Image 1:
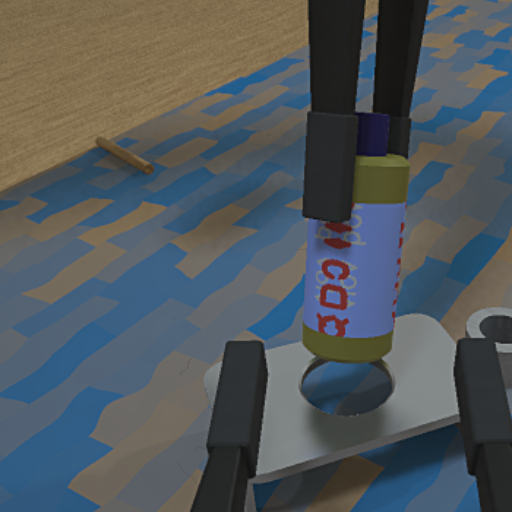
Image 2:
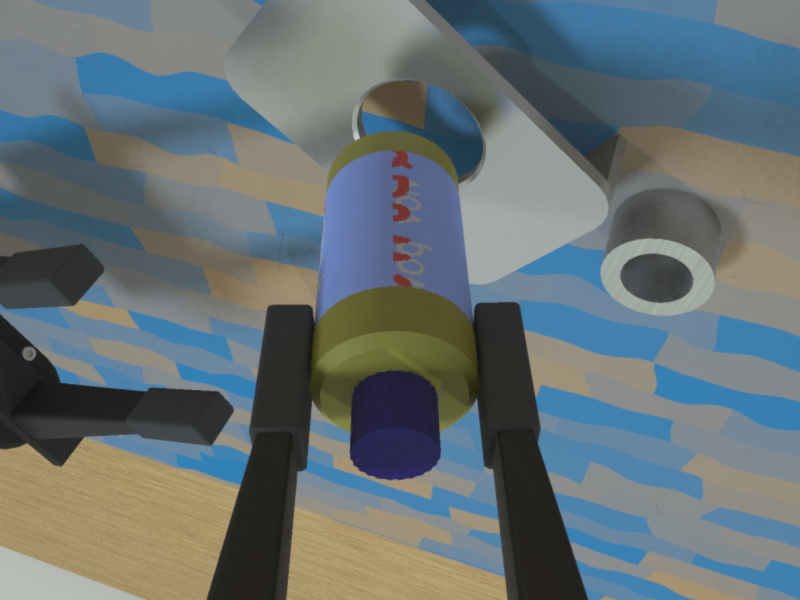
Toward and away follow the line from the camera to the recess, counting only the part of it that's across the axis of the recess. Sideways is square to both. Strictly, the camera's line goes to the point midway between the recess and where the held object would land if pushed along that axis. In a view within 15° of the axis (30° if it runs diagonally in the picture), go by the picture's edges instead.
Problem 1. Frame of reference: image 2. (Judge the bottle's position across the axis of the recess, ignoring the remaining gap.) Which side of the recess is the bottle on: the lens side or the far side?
the far side
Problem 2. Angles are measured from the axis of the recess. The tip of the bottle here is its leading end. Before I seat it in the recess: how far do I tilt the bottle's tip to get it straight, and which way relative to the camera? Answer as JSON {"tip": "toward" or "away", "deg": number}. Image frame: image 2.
{"tip": "toward", "deg": 12.7}
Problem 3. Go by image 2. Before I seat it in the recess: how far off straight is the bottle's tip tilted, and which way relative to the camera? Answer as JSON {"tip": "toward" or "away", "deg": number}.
{"tip": "away", "deg": 12.7}
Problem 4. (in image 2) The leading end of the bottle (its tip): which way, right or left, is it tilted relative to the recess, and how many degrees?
Left, 16.1°
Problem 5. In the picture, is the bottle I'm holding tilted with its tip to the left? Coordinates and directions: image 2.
Yes
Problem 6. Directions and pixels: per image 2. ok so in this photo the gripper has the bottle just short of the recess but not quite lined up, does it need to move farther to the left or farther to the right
farther to the right
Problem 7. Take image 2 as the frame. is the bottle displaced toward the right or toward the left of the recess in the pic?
toward the left
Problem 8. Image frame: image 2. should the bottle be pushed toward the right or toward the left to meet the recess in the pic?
toward the right
